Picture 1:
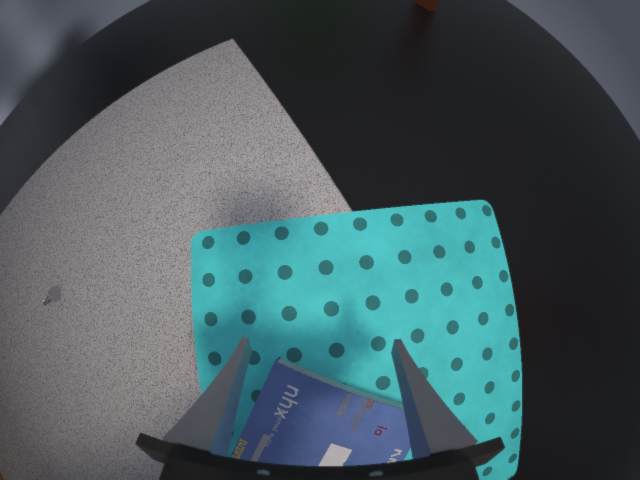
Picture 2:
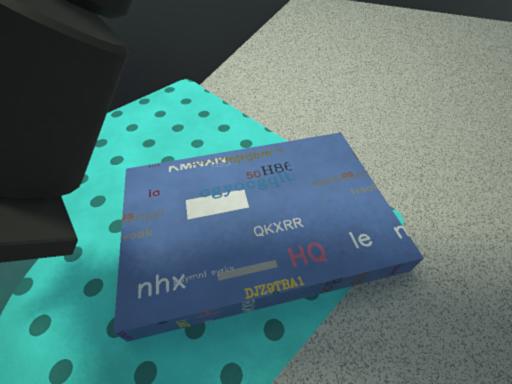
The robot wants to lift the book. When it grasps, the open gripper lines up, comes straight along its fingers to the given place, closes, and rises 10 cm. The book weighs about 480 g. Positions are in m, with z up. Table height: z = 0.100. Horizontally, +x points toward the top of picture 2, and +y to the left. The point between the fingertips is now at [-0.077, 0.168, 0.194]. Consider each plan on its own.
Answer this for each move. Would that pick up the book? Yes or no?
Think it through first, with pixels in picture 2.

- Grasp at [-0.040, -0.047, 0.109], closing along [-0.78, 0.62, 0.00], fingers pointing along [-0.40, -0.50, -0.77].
Open fingertips: [362, 296] and [403, 223]
Their height above the table: 0.009 m
Way in: a finger hits the book at [342, 275].
Answer: No

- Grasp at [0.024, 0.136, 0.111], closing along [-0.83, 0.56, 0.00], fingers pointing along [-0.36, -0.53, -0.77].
Open fingertips: [119, 218] and [182, 164]
Their height above the table: 0.011 m
Way in: clear.
The fingers overlap it by 0.019 m from their tips.
They meet a corner or a slope.
That's too steep for friction to hold.
Answer: No
